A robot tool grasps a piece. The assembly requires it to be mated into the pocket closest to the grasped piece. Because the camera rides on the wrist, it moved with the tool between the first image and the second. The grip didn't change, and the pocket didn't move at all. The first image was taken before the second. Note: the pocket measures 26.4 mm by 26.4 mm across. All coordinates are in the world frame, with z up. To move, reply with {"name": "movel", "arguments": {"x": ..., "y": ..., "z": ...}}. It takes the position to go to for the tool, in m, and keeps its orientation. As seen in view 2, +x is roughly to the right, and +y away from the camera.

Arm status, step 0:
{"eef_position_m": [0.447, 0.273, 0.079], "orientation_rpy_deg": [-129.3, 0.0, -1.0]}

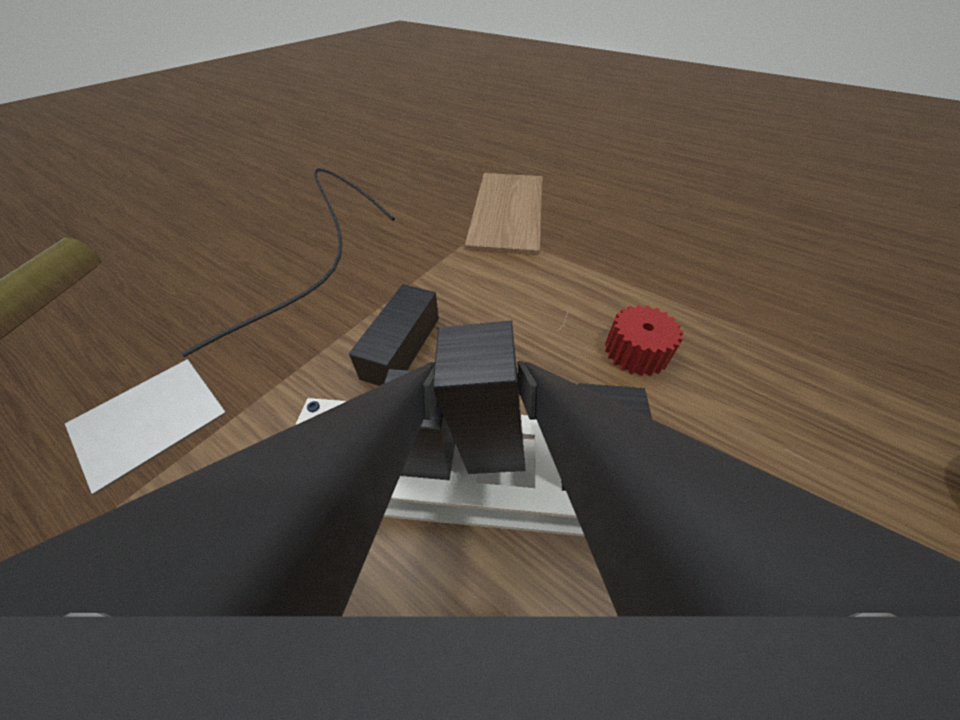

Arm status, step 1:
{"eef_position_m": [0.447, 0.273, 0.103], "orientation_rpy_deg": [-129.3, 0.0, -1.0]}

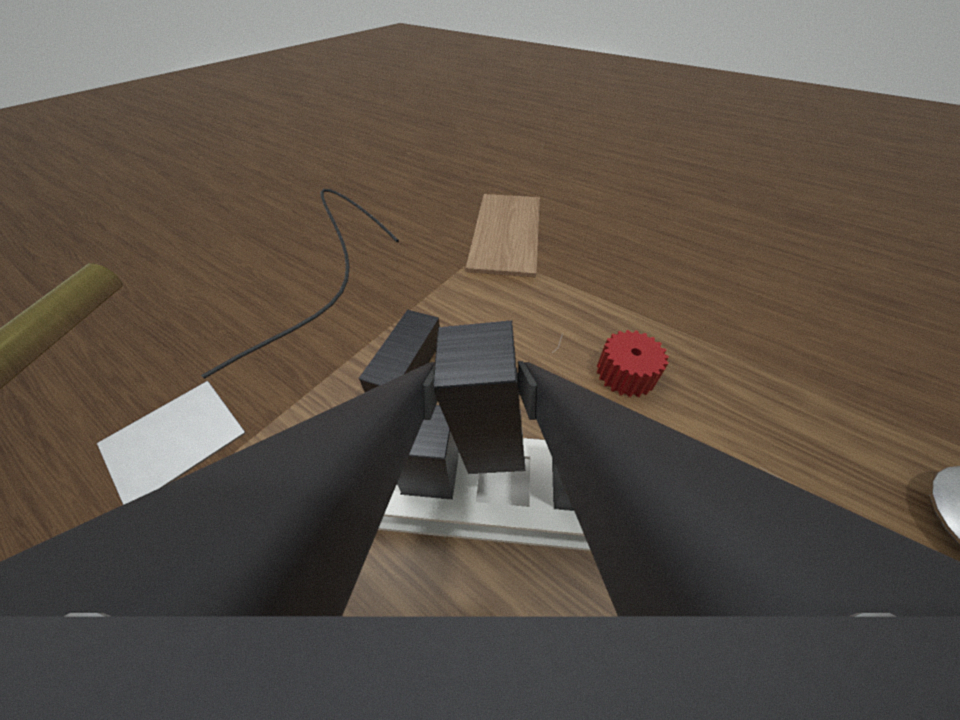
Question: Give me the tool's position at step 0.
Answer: [0.447, 0.273, 0.079]
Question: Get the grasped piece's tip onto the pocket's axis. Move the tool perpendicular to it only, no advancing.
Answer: {"name": "movel", "arguments": {"x": 0.452, "y": 0.269, "z": 0.103}}
